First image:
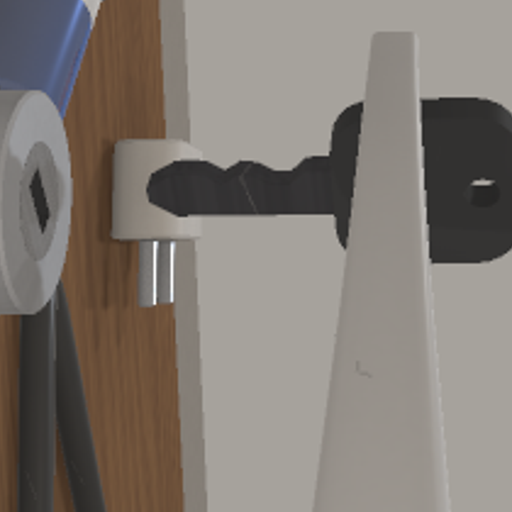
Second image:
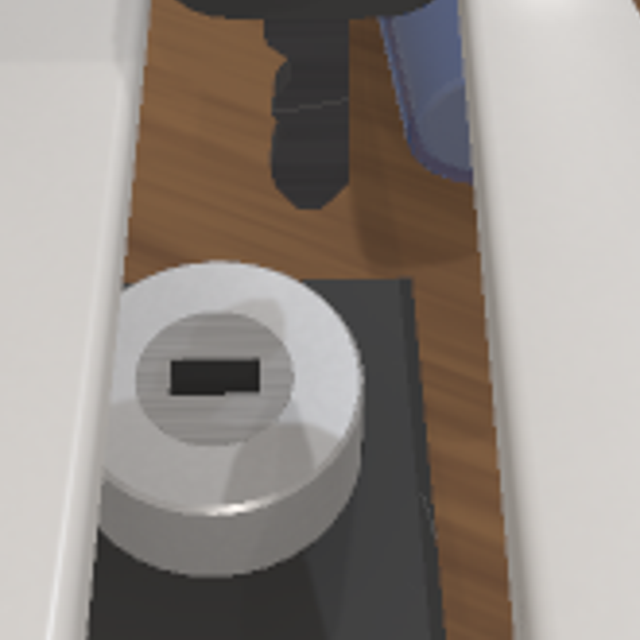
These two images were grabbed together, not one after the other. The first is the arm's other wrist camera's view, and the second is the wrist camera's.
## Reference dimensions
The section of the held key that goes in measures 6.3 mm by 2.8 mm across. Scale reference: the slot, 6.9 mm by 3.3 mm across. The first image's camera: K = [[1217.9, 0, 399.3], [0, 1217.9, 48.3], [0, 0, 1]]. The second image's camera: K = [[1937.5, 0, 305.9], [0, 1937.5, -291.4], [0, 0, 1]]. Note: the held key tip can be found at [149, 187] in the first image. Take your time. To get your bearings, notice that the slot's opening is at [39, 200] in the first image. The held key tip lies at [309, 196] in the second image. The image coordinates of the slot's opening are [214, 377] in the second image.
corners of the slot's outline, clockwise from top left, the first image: [37, 165], [50, 214], [42, 236], [28, 186]
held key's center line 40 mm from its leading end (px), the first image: [501, 182]
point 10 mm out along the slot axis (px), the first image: [135, 199]
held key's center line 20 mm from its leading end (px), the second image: [306, 11]
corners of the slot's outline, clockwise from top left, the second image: [170, 360], [258, 358], [259, 394], [169, 396]
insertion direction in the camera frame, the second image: [-0.01, 0.83, 0.56]
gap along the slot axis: 8 mm
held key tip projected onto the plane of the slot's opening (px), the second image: [308, 267]
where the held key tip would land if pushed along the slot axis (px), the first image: [76, 188]
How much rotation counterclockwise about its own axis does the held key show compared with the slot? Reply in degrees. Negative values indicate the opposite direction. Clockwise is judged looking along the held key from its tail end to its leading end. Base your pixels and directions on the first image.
-2
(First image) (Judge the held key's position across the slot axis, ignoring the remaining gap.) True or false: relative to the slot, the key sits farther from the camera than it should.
True
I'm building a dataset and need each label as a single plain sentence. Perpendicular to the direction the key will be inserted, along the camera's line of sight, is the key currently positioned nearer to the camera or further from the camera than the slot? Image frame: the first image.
It is positioned further from the camera.
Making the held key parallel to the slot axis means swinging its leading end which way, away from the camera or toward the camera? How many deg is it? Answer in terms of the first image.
toward, 1°
